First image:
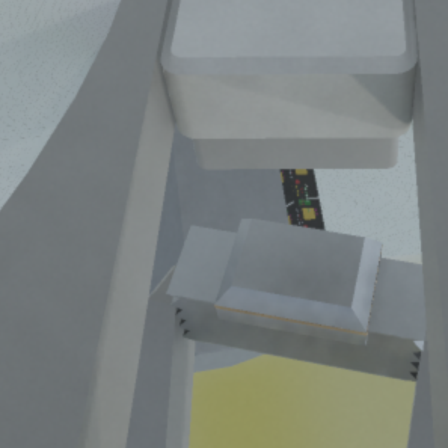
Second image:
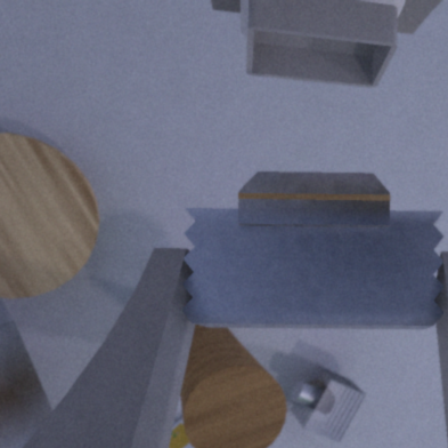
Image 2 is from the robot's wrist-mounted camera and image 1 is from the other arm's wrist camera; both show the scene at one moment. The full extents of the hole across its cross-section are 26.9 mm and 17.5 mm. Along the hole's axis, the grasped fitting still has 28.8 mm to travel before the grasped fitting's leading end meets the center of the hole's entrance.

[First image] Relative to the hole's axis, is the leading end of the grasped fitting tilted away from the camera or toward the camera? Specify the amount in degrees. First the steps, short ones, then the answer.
Leading end at (299, 261)
20 mm back along its center line: (304, 312)
If it were straight, that would be at (304, 312)
The difference has a component of 0.0 px toward the camera
At about 4.98 px/mm, that's 0.0 / 4.98 = 0.0 mm
Its back end leans asin(0.0 / 20) = 0° that way
Final answer: 0°
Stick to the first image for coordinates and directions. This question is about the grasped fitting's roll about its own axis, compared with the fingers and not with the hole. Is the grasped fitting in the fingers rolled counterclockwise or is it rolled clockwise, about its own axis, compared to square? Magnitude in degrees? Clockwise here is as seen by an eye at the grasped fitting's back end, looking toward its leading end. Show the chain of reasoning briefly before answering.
Across its leading end, its midline runs from (242, 251) to (358, 271)
Square in the fingers, that would run from (242, 251) to (358, 271)
So it's rolled about 0°
Final answer: 0°
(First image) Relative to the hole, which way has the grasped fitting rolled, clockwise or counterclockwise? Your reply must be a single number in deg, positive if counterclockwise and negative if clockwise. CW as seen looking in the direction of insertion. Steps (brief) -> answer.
Across its leading end, its midline runs from (242, 251) to (358, 271)
Matched to the hole, that would run from (240, 261) to (359, 260)
So it's rolled about 11° counterclockwise
Final answer: +11
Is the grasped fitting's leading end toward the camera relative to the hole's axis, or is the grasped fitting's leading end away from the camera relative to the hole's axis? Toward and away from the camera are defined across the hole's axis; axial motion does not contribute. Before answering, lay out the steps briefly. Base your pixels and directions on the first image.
The first image: leading end at (299, 261), hole at (299, 115)
The second image: leading end at (317, 183), hole at (318, 60)
Let g be the gap along the axis, d the offset away from the first image's camera, and s the offset to the right in the first image
s ≈ -1.9 mm
In the first image it looks 25.0 mm out along the axis: 0.62 g - 0.78 d - 0.01 s = 25.0
In the second image it looks 21.5 mm out along the axis: 0.89 g + 0.44 d + 0.1 s = 21.5
Solving: g = 28.9 mm, d = -9.1 mm
Final answer: toward
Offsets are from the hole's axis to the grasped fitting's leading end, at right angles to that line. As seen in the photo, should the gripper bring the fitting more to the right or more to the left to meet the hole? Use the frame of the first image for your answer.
It should bring it more to the right.
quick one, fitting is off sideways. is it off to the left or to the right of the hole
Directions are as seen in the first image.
to the left
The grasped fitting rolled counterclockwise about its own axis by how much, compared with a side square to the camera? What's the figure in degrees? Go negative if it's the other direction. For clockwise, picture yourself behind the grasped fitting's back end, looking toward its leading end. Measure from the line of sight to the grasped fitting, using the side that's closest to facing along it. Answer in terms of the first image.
+18
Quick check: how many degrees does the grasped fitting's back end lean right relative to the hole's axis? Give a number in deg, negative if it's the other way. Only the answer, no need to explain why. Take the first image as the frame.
0
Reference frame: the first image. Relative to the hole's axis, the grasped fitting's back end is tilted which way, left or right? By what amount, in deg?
0°
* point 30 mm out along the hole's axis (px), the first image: (306, 218)
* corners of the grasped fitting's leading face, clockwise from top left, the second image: (257, 171), (373, 172), (371, 193), (268, 192)
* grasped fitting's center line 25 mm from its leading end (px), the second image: (315, 315)
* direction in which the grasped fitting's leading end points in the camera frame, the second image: [0.01, -1.00, 0.09]
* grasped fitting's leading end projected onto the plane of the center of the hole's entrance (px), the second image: (319, 36)
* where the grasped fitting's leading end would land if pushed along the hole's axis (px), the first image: (290, 164)
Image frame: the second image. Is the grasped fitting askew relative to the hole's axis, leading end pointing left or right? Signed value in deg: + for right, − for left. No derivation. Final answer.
0
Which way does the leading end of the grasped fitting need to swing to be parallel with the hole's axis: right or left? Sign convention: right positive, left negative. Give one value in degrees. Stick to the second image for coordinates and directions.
0
